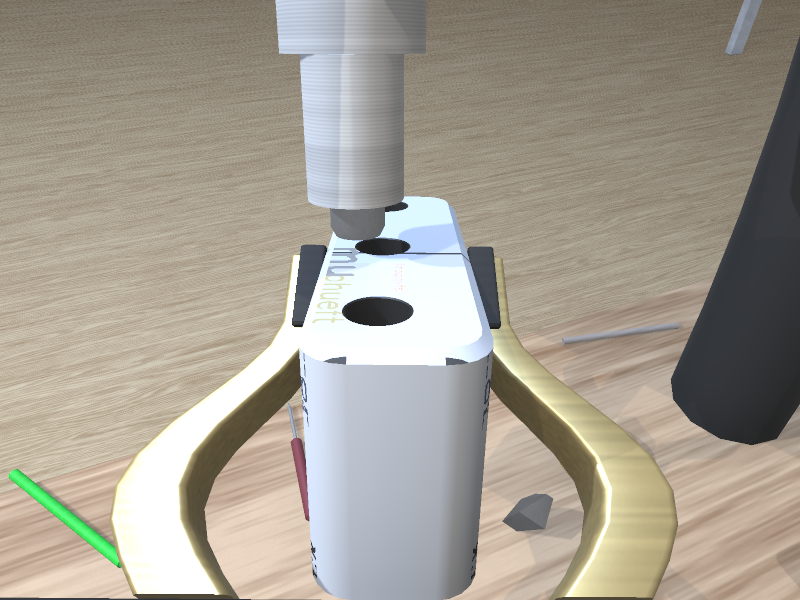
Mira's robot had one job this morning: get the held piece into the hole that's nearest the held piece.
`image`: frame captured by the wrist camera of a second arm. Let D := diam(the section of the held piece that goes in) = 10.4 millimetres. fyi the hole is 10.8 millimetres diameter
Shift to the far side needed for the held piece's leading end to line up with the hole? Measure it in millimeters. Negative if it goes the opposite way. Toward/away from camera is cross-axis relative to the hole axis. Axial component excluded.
5
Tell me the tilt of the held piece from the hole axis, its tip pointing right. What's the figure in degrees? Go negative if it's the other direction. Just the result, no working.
1
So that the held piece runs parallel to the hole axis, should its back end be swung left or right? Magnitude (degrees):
Right, 1°
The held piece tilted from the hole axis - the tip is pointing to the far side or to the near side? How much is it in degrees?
Near side, 1°
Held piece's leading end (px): (358, 233)
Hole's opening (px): (382, 246)
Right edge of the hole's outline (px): (409, 246)
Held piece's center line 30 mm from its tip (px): (353, 67)
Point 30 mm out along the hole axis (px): (382, 90)
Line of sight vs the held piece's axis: 74°
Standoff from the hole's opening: 4 mm
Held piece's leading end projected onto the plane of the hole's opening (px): (358, 254)
